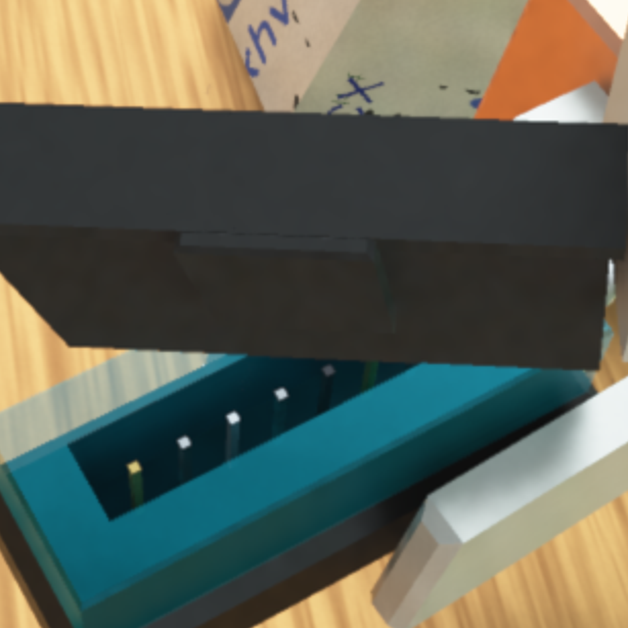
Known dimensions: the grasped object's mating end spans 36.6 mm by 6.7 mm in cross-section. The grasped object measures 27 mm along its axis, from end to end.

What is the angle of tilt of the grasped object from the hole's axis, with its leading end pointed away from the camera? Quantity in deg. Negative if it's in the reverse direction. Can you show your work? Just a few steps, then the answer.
Leading end at [335, 313]
20 mm back along its center line: [296, 215]
If it were straight, that would be at [356, 162]
The difference has a component of 55.4 px closer to the camera
At about 14.63 px/mm, that's 55.4 / 14.63 = 3.8 mm
Its back end leans asin(3.8 / 20) = 11° that way, so its leading end points farther from the camera
Answer: 11
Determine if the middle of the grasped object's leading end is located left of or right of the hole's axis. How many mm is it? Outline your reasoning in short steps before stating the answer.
Leading end at [335, 313], hole at [306, 374]
Gap along the axis ≈ 14.7 mm
Pushed straight in, it lands at [323, 400]
Its miss has a component of 20.4 px right
Scale that way ≈ 13.11 px/mm
Offset = 20.4 / 13.11 = 1.6 mm
Answer: Right, 1.6 mm
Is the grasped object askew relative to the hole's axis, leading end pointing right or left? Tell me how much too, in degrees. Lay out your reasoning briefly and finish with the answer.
Leading end at [335, 313]
20 mm back along its center line: [296, 215]
If it were straight, that would be at [356, 162]
The difference has a component of 52.7 px left
At about 17.02 px/mm, that's 52.7 / 17.02 = 3.1 mm
Its back end leans asin(3.1 / 20) = 9° that way, so its leading end points right
Answer: Right, 9°
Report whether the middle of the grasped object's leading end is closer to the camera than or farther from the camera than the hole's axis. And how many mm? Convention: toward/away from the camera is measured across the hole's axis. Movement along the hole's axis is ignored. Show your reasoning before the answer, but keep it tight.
Leading end at [335, 313], hole at [306, 374]
Gap along the axis ≈ 14.7 mm
Pushed straight in, it lands at [323, 400]
Its miss has a component of 23.9 px closer to the camera
Scale that way ≈ 11.9 px/mm
Offset = 23.9 / 11.9 = 2.0 mm
Answer: Closer, 2.0 mm
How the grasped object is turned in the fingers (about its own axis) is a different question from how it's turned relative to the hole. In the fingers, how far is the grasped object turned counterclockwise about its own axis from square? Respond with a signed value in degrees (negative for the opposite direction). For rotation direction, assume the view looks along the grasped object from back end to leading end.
-1
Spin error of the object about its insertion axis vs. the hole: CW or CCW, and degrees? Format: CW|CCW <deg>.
CW 35
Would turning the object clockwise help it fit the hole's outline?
No.
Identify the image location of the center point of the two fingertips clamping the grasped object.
[289, 232]
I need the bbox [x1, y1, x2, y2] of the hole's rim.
[66, 239, 530, 522]
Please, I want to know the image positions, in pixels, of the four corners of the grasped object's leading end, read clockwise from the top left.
[81, 256], [603, 278], [599, 372], [69, 348]
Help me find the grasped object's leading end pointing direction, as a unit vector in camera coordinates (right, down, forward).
[0.07, 0.27, 0.96]
